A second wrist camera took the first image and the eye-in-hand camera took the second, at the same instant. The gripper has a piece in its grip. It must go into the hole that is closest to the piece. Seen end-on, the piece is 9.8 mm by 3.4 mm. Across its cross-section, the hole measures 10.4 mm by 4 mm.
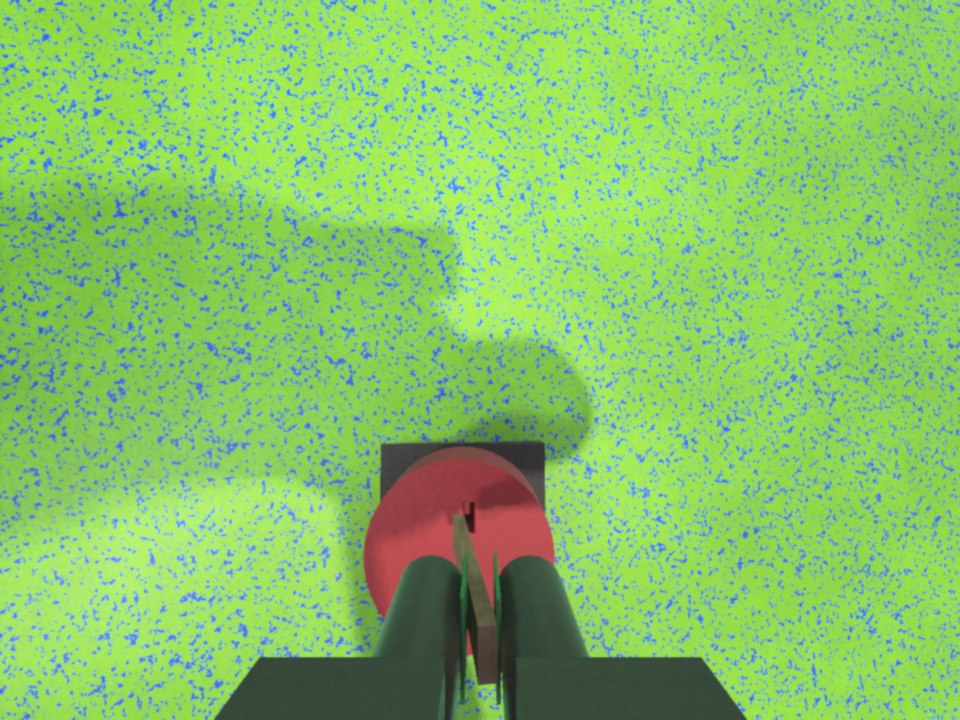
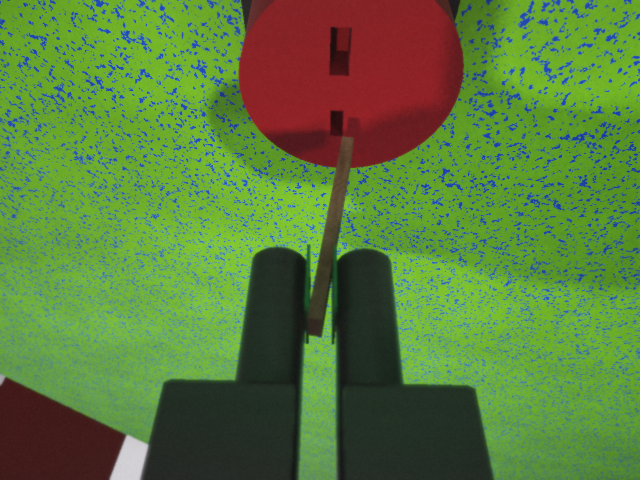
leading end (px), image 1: (457, 529)
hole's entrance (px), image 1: (468, 517)
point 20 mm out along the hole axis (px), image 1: (466, 539)
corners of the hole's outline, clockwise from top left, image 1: (463, 502), (474, 502), (474, 532), (462, 532)
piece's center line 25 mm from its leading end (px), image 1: (466, 564)
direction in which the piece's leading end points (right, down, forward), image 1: [-0.14, 0.06, 0.99]
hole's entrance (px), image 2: (336, 124)
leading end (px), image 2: (347, 149)
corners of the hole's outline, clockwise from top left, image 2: (330, 110), (343, 111), (342, 136), (330, 136)
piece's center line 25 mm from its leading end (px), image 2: (335, 211)
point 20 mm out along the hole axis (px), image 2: (336, 168)
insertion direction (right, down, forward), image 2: [0.02, -0.82, 0.58]
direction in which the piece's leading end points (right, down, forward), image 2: [0.16, -0.80, 0.57]
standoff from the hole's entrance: 0.0117 m
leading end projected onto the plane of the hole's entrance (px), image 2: (346, 124)
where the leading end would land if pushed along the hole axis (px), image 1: (459, 517)
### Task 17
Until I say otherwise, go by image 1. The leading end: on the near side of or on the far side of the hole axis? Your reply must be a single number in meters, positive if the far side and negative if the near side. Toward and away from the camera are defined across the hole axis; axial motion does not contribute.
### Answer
0.0004
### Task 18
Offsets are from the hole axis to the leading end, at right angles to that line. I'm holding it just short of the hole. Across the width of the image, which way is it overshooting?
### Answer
To the left.
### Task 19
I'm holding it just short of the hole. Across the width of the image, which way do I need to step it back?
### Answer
To the right.
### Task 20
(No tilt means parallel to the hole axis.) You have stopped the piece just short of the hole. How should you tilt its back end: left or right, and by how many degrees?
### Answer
Left, 8.1°
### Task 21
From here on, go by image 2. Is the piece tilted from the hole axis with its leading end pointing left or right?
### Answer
right
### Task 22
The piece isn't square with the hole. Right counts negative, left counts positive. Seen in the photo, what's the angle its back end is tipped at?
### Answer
8.1°
